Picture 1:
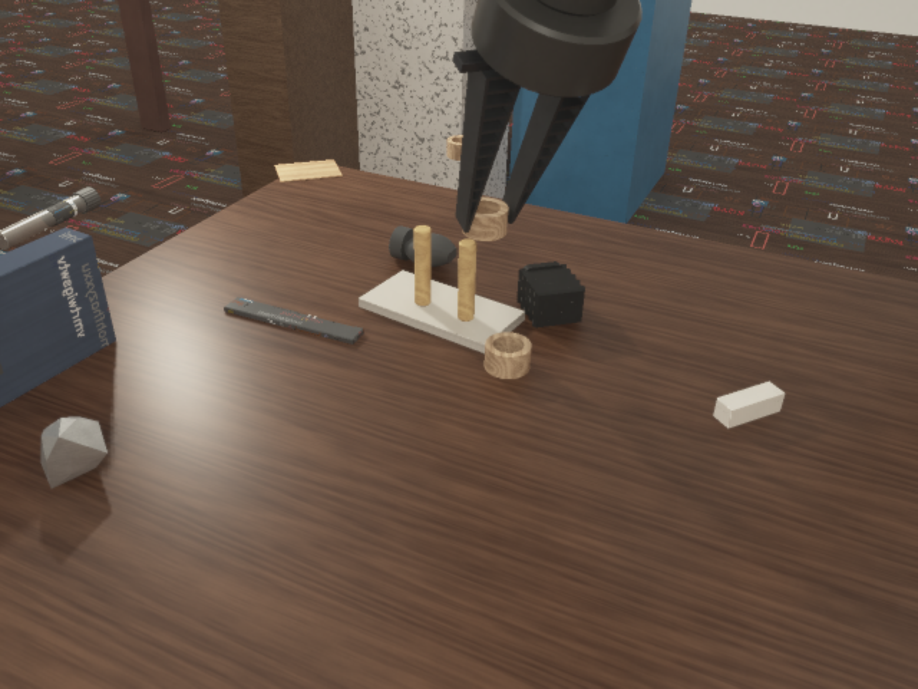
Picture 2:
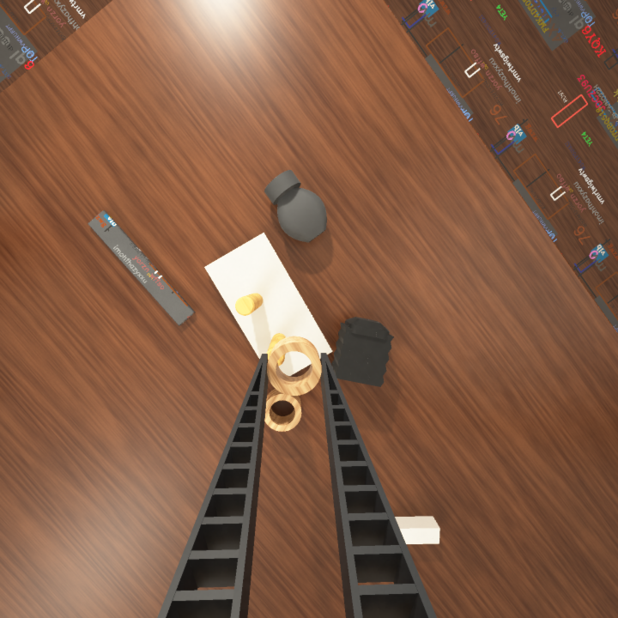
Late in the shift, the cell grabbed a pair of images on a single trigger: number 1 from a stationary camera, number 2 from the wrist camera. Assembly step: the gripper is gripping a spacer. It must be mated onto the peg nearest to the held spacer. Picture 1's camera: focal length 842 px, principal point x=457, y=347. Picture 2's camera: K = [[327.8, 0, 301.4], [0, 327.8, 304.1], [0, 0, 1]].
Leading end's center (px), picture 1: x=484, y=230
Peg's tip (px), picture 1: x=467, y=242
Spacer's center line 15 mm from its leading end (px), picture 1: x=485, y=209
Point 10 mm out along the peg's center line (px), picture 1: x=468, y=227
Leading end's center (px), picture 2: x=294, y=360
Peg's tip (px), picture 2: x=275, y=357
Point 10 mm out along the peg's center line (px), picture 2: x=274, y=361
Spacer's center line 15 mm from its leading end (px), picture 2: x=294, y=368
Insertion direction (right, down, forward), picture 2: [-0.03, -0.07, 1.00]
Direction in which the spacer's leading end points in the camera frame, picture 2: [-0.01, -0.11, 0.99]
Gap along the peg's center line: 5.6 mm
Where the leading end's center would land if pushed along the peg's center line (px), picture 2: x=294, y=358
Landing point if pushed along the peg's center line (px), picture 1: x=484, y=239
